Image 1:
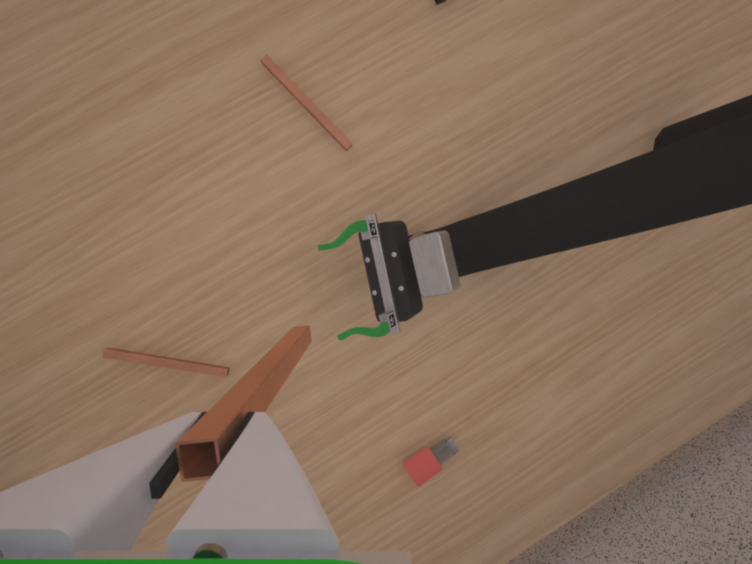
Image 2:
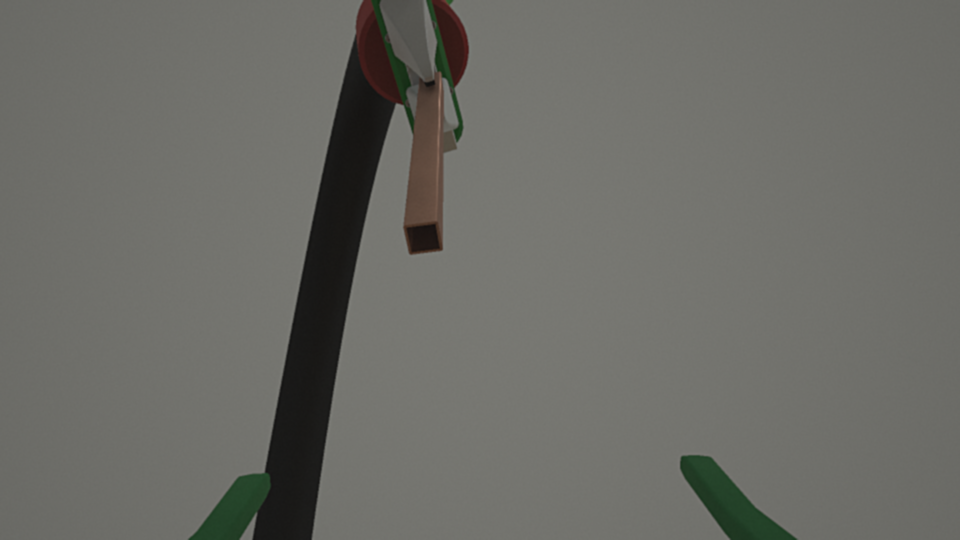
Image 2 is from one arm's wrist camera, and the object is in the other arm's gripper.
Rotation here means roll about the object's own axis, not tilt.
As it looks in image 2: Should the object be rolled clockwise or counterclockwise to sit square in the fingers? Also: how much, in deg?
Counterclockwise, 6°
